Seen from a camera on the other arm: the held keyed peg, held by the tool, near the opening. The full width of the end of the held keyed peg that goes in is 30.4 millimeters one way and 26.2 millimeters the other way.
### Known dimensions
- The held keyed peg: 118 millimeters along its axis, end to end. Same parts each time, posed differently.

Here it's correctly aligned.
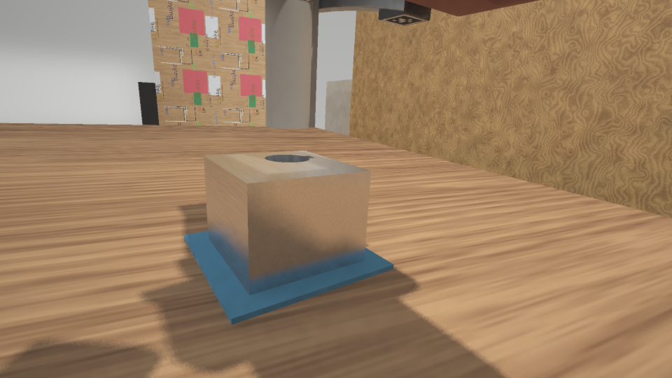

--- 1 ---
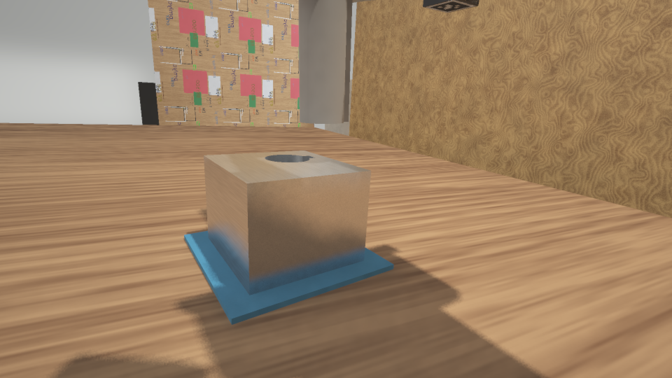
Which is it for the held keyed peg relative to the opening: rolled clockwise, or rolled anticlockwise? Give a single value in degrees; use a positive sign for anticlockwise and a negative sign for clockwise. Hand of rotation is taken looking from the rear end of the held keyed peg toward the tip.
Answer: 0.0
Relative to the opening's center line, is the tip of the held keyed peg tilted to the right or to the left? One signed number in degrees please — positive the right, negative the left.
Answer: 1.7
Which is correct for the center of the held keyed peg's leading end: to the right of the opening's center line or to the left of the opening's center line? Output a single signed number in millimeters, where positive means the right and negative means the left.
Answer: 20.3
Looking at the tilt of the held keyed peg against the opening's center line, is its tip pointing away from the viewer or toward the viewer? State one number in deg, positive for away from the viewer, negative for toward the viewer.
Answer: 0.9
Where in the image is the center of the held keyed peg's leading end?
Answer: (321, 122)
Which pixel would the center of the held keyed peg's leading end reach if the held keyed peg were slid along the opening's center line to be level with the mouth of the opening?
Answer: (320, 161)
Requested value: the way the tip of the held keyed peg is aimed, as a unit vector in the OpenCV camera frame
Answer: [-0.02, 0.96, 0.28]

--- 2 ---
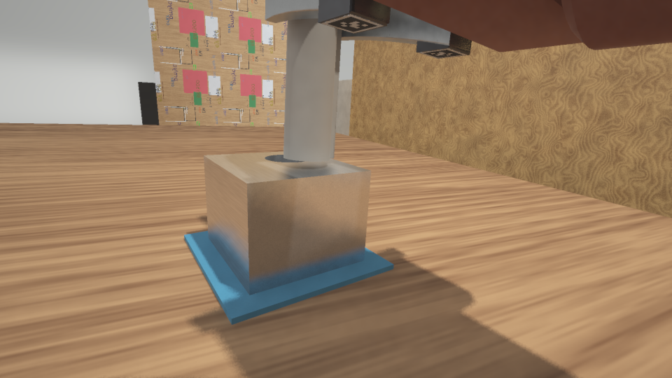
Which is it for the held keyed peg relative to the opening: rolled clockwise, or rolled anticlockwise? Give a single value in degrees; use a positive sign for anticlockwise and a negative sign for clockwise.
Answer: 4.6
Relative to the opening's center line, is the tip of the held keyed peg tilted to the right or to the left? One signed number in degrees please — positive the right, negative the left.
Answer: -1.1
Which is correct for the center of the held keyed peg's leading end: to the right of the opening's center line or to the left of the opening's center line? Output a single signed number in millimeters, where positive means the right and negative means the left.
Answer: 11.4
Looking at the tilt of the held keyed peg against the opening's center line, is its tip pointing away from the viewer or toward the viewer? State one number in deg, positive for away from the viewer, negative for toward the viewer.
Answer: -3.2
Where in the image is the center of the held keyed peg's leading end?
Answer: (306, 158)
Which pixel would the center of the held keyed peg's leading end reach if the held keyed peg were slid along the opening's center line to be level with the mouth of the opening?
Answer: (306, 164)
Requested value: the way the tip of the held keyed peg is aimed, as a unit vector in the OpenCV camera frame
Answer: [-0.06, 0.98, 0.20]

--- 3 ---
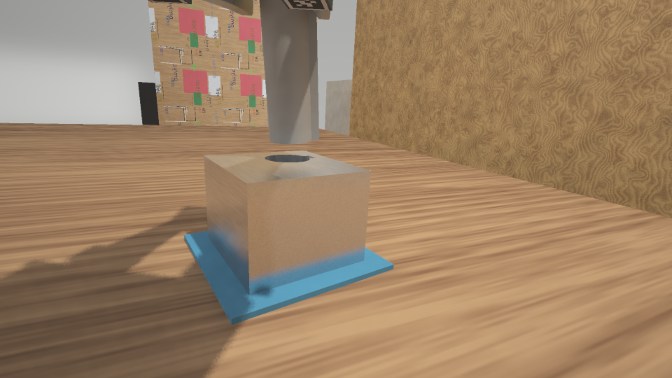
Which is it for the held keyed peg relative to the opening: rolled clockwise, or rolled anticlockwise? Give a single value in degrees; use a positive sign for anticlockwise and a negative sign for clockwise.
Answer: -29.0
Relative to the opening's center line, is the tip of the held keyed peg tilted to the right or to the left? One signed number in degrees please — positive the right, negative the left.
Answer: 3.6
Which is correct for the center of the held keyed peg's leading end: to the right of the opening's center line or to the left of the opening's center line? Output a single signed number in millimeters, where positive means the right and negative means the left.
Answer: 2.1
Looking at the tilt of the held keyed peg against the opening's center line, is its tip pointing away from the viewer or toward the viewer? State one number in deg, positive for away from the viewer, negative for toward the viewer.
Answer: 4.5
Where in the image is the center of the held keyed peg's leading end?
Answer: (291, 139)
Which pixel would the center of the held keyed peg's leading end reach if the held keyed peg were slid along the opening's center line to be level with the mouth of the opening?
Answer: (290, 158)
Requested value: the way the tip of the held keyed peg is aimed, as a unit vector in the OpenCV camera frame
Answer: [0.00, 0.94, 0.34]

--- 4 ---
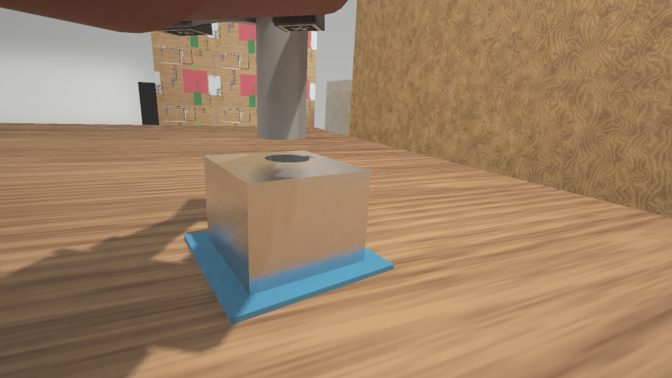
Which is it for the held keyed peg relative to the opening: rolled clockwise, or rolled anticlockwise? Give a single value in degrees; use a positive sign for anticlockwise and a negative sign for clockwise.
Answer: -27.1
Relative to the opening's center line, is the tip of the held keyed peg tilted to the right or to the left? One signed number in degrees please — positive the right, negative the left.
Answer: 0.0
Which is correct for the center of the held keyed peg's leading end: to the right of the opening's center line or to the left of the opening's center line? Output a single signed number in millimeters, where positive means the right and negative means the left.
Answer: -5.8
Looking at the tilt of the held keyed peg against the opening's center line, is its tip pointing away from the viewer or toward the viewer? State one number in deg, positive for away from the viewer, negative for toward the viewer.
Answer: 0.0
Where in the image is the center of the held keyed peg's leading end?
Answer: (278, 137)
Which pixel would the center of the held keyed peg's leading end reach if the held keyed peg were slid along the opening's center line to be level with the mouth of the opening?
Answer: (278, 155)
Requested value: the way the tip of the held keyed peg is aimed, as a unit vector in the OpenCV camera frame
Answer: [-0.05, 0.96, 0.26]

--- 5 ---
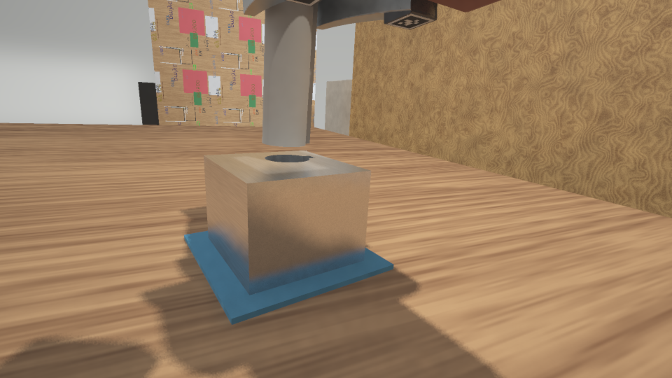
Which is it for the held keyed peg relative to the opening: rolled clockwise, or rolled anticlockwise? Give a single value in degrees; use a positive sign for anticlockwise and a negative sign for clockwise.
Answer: 8.3
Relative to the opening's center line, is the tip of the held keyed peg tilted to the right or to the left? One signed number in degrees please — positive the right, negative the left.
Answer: -1.8
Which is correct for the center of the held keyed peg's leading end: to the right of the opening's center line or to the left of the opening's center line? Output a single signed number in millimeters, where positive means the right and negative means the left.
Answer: -2.1
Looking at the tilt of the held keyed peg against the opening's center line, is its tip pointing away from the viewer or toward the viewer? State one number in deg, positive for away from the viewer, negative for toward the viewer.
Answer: 0.7
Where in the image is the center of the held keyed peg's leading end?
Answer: (284, 143)
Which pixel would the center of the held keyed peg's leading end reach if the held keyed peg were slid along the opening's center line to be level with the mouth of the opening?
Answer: (284, 158)
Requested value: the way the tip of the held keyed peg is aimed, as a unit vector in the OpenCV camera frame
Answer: [-0.08, 0.96, 0.27]

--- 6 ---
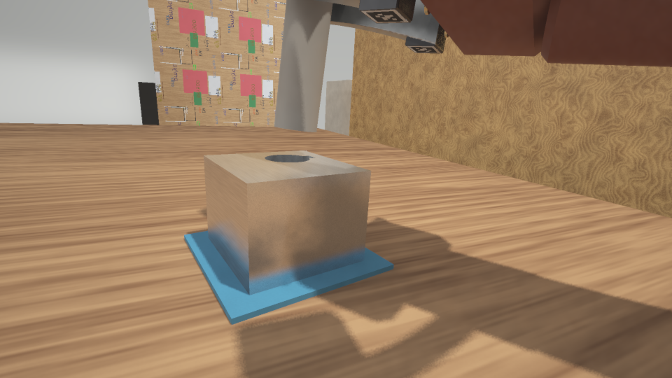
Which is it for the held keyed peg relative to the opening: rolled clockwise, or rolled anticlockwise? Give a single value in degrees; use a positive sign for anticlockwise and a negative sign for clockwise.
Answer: 34.7
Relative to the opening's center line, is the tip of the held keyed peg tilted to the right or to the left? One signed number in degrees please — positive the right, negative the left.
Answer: -5.4
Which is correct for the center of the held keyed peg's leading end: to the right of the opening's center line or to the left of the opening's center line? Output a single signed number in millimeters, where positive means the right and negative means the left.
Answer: 4.8
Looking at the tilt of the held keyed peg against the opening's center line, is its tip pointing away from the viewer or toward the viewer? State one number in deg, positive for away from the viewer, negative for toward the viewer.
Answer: -2.0
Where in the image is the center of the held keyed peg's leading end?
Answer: (295, 129)
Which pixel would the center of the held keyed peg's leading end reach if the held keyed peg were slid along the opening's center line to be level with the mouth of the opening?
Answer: (295, 157)
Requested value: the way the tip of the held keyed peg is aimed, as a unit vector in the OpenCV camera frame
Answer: [-0.14, 0.97, 0.21]

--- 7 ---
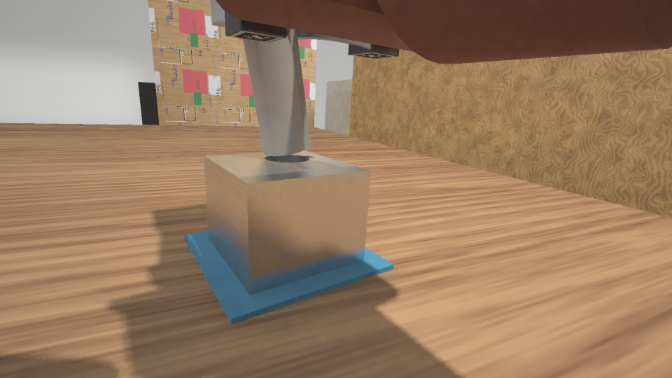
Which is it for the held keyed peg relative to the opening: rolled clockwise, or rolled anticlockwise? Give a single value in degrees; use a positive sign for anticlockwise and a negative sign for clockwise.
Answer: -3.8
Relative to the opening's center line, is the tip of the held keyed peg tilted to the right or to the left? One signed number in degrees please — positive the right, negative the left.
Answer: 9.1
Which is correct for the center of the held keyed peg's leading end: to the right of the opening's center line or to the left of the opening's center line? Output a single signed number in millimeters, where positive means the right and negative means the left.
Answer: -1.8
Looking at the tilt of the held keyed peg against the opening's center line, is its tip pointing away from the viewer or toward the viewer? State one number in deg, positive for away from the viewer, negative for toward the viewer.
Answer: 4.1
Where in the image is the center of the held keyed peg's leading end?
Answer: (284, 150)
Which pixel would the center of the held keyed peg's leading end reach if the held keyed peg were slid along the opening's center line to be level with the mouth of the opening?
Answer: (284, 157)
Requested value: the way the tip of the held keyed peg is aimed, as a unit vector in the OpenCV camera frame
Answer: [0.10, 0.93, 0.35]
